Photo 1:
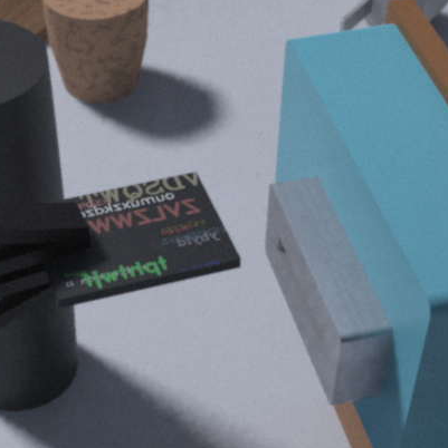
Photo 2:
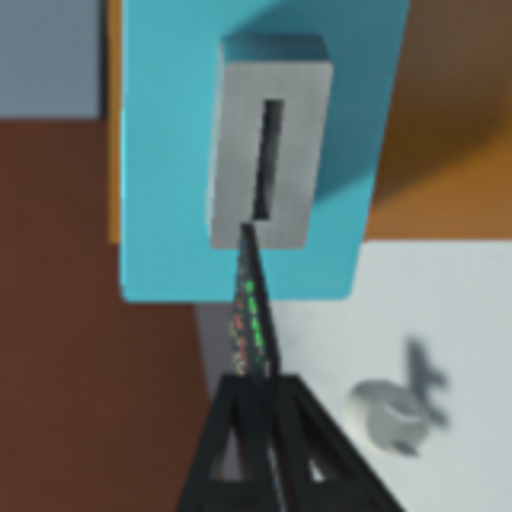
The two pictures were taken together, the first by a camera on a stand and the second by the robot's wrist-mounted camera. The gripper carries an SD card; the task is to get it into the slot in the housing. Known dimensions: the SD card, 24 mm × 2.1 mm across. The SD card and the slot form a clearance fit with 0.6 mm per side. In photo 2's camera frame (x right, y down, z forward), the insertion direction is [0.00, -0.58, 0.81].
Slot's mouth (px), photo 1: [299, 291]
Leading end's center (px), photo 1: [218, 217]
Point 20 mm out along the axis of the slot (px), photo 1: [185, 311]
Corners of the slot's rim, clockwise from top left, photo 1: [278, 235], [323, 337], [321, 350], [277, 248]
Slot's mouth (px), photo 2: [267, 162]
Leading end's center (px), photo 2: [241, 278]
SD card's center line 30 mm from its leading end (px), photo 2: [265, 413]
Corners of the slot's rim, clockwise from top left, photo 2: [264, 99], [285, 99], [270, 220], [251, 220]
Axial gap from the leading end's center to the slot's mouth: 9.9 mm
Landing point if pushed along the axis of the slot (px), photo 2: [235, 239]
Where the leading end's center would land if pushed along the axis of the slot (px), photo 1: [272, 208]
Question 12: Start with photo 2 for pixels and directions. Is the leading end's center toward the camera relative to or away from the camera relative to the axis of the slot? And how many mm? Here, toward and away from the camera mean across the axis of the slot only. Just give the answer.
Away, 15.7 mm
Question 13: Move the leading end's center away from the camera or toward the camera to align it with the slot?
Toward
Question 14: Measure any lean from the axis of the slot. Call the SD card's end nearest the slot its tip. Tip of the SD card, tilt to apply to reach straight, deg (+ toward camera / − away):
4°
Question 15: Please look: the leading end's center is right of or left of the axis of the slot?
Left
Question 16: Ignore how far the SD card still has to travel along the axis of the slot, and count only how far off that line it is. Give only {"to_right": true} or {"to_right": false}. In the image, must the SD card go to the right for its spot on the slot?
{"to_right": true}
